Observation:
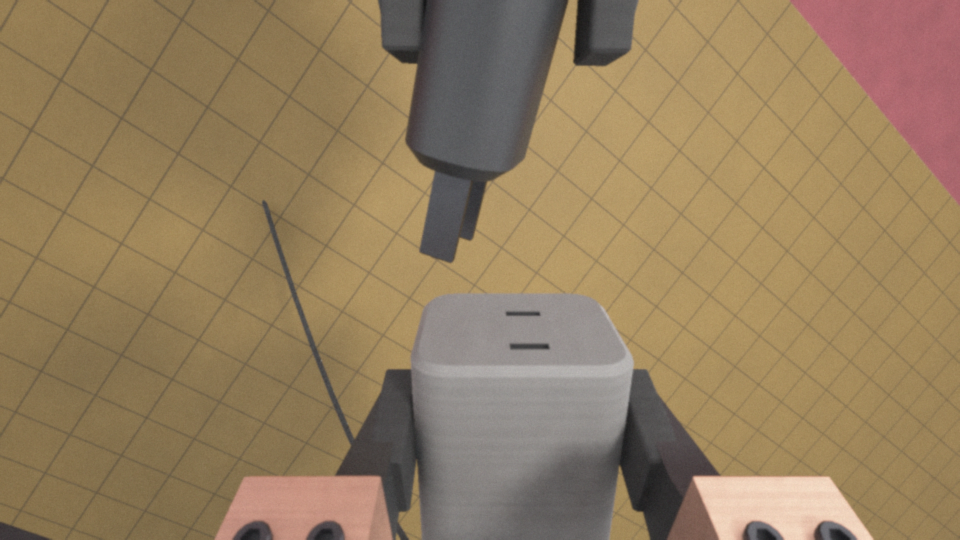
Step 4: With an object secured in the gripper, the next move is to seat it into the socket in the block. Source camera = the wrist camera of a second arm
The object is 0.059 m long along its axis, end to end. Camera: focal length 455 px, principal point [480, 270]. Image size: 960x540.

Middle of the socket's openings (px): [526, 328]
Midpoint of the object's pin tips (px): [447, 246]
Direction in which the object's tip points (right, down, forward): [-0.23, 0.87, 0.43]
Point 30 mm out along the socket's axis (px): [532, 164]
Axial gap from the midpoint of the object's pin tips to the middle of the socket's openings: 13.6 mm
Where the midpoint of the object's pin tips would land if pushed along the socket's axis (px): [449, 310]

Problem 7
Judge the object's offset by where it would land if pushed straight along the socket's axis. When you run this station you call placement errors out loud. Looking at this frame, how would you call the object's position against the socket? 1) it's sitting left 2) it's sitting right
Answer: 1

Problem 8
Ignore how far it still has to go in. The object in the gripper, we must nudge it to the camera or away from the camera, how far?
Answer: To the camera, 7.7 mm.

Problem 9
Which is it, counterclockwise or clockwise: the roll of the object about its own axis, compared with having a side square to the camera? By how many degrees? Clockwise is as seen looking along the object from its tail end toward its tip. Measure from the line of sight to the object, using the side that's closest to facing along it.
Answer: Clockwise, 14°

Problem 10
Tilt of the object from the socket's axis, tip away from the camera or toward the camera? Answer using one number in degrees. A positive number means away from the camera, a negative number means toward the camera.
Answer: +5

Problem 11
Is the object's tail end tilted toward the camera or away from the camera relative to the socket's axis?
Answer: Toward

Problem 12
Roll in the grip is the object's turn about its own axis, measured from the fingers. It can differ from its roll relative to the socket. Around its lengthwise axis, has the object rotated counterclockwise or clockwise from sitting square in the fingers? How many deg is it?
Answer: Clockwise, 13°

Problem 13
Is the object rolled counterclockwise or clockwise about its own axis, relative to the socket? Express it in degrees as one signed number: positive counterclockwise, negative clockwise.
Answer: -15

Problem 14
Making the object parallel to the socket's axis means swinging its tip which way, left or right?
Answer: Right

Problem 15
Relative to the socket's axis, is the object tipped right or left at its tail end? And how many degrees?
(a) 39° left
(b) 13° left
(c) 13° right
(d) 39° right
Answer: c
